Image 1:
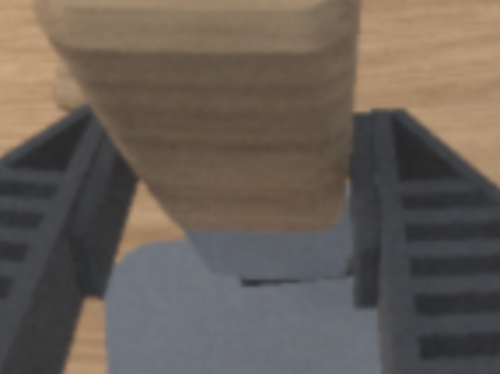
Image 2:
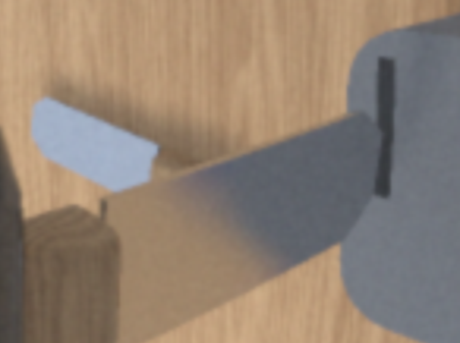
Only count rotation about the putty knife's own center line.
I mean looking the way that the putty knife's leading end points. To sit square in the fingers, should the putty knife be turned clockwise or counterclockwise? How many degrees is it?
0°
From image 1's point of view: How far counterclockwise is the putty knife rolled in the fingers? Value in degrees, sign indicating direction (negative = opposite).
0
